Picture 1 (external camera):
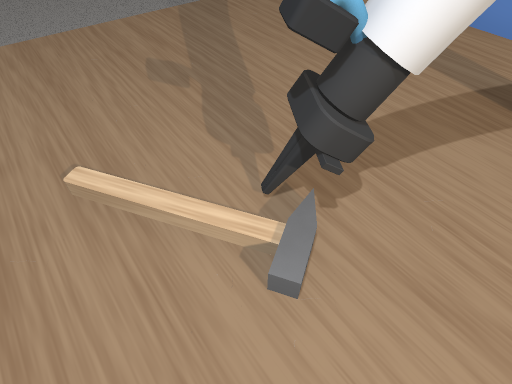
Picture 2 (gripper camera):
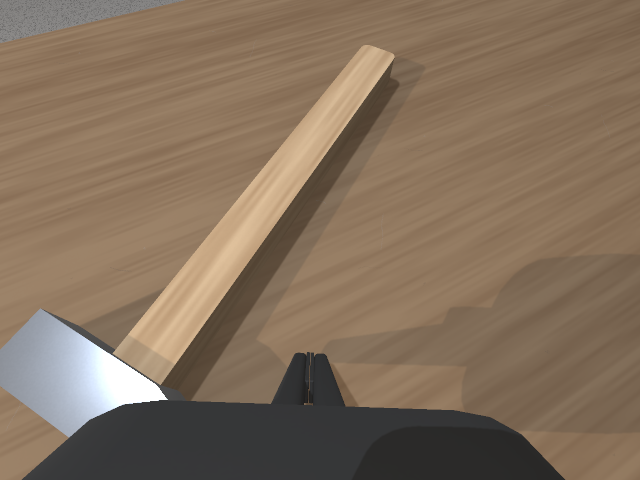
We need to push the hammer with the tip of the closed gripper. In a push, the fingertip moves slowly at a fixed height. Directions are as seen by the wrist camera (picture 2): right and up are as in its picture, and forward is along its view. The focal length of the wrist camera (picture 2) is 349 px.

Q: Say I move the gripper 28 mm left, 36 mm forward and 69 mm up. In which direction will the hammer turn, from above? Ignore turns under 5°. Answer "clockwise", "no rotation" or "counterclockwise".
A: counterclockwise

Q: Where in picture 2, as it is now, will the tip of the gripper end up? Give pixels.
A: (255, 200)

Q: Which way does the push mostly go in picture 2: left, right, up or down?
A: up

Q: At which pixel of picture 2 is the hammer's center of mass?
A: (143, 359)

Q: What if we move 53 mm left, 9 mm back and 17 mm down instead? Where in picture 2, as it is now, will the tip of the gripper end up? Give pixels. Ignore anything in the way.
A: (167, 414)

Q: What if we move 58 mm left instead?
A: (164, 361)
